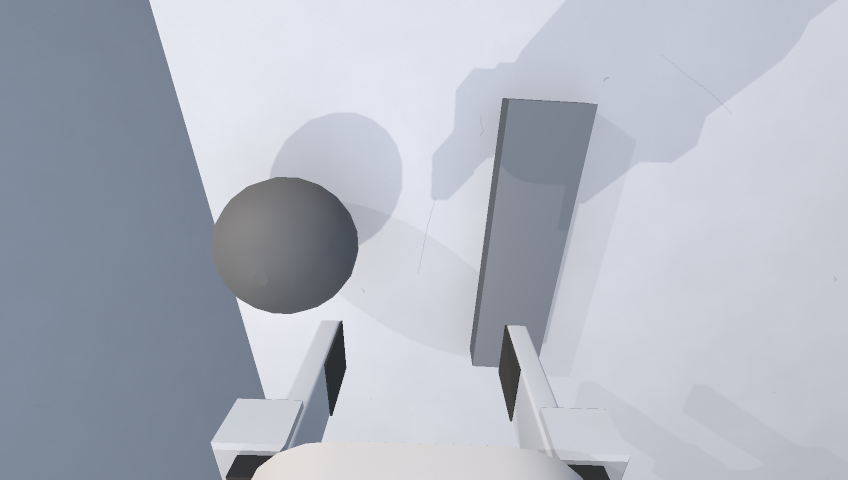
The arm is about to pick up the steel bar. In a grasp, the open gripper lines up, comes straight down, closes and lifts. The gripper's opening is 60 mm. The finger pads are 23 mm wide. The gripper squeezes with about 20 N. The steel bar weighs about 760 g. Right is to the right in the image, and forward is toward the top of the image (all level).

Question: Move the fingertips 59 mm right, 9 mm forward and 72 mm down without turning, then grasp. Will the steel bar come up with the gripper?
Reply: Yes.

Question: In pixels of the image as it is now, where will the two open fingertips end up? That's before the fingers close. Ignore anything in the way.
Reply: (476, 246) and (584, 249)

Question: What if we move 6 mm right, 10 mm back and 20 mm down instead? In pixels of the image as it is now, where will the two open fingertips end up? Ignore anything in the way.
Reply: (369, 332) and (503, 336)

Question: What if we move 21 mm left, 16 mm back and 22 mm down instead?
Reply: (312, 340) and (443, 344)

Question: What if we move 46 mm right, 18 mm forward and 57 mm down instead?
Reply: (456, 242) and (575, 245)

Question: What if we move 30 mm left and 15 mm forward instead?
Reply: (258, 310) and (422, 314)

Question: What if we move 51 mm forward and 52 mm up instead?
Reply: (261, 314) and (574, 322)

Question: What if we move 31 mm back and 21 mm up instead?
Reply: (339, 451) and (504, 455)

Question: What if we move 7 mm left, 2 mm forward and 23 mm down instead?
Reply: (339, 306) and (475, 310)
